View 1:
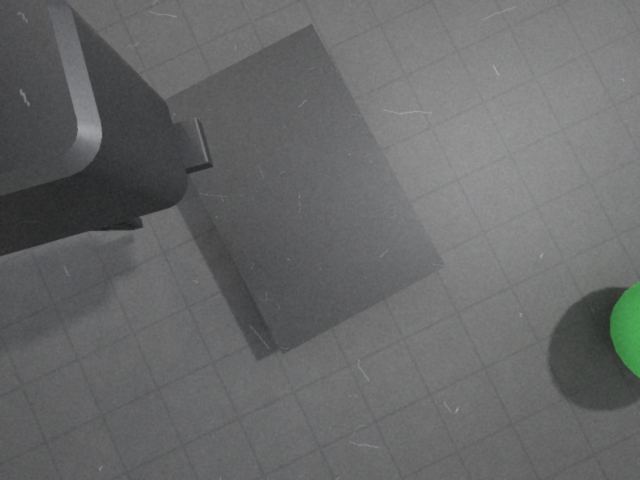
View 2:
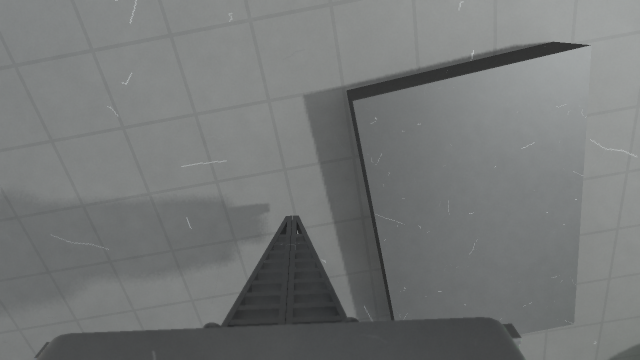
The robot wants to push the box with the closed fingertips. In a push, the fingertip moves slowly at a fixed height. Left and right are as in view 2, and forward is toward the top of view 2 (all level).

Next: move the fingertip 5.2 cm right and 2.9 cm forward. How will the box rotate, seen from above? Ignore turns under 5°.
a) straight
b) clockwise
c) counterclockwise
b

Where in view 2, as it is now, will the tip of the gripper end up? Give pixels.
[413, 158]

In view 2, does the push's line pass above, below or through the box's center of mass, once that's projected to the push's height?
Above it

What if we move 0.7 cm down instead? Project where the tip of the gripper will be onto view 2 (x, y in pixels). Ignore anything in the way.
[292, 212]
